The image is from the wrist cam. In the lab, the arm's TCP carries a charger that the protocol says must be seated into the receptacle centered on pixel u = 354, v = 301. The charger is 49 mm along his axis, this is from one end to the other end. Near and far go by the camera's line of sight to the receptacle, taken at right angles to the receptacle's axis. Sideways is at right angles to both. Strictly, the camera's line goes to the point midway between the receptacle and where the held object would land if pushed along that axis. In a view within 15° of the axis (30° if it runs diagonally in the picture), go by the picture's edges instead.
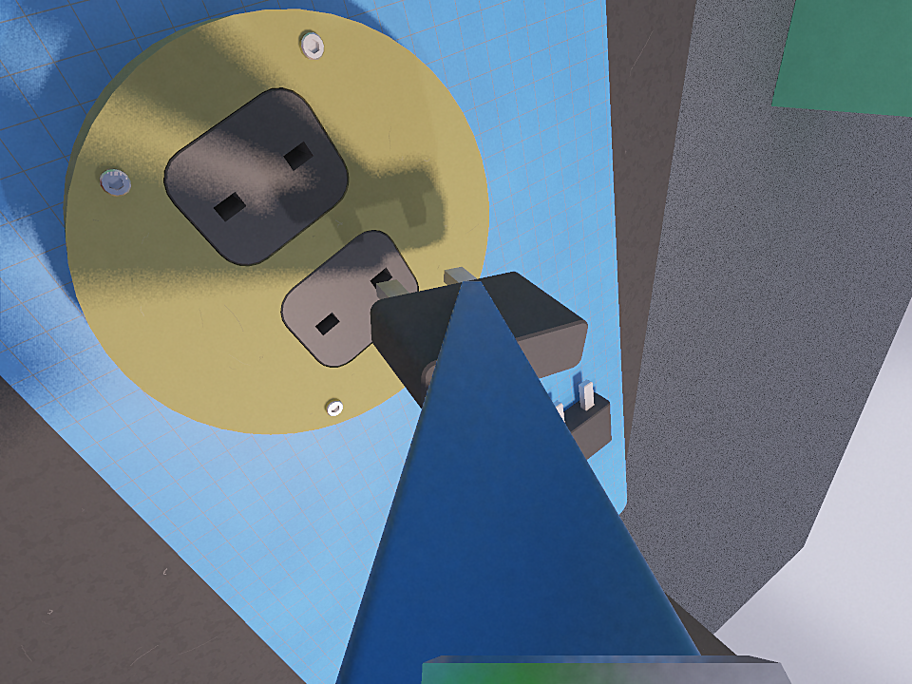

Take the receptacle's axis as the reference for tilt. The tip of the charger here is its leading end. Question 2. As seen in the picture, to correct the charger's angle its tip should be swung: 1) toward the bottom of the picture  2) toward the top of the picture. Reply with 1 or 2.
1
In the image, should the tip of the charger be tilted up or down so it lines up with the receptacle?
down
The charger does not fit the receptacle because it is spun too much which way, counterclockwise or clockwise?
clockwise
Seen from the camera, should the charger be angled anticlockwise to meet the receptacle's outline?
Yes
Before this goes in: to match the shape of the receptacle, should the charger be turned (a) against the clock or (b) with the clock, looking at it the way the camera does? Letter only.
a
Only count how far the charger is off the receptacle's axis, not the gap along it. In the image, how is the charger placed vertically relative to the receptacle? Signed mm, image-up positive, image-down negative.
+16.8 mm
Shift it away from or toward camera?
Toward
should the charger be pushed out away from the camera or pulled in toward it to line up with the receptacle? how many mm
pulled in toward the camera, 5.2 mm
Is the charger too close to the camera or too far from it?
Too far
